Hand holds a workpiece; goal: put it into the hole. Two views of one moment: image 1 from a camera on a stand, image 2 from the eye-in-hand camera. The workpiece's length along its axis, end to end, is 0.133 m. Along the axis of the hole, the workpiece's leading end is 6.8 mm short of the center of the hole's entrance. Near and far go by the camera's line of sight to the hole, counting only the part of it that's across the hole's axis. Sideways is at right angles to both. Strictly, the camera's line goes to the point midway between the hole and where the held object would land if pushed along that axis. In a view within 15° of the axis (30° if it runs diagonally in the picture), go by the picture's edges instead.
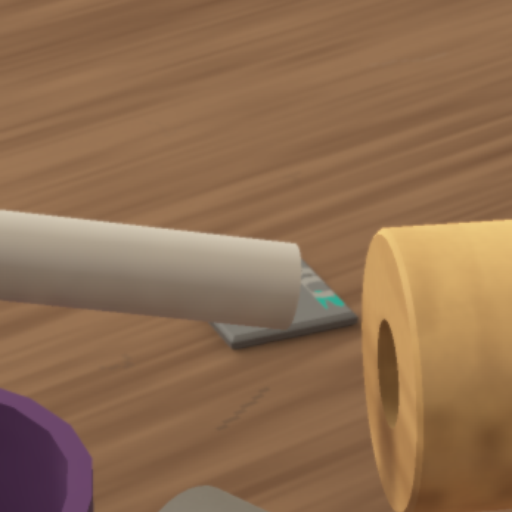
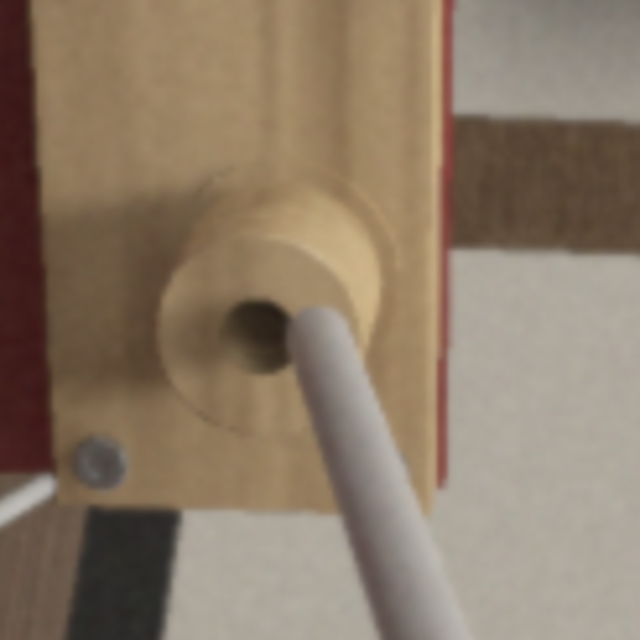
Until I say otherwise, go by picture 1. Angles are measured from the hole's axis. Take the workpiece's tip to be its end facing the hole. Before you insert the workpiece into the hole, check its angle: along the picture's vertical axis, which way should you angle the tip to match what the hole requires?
Up
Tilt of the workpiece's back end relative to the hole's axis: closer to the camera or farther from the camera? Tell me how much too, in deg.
closer, 5.8 deg
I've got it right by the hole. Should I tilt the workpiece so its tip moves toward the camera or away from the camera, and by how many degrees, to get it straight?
Tip toward the camera, 5.8°
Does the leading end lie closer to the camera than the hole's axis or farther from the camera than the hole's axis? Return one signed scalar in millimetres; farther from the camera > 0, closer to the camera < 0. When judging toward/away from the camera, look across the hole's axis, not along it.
-1.1
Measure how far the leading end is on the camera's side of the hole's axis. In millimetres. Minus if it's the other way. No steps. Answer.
1.1
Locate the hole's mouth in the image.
(388, 373)
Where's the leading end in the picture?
(289, 286)
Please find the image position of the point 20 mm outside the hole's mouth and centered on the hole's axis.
(106, 395)
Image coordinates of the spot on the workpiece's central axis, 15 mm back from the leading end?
(78, 263)
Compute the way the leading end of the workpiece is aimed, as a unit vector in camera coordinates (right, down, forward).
[0.92, 0.10, 0.37]
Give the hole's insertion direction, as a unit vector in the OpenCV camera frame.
[0.96, -0.07, 0.28]
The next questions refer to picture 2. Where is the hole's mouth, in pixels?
(259, 337)
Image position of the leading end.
(317, 337)
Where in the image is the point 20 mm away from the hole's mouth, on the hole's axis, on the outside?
(233, 400)
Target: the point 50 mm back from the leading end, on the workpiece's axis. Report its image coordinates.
(382, 521)
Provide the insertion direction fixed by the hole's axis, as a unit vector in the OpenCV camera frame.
[0.00, -0.43, 0.90]
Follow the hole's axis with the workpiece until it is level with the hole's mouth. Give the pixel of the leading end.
(324, 317)
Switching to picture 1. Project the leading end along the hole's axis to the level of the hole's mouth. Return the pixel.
(384, 280)
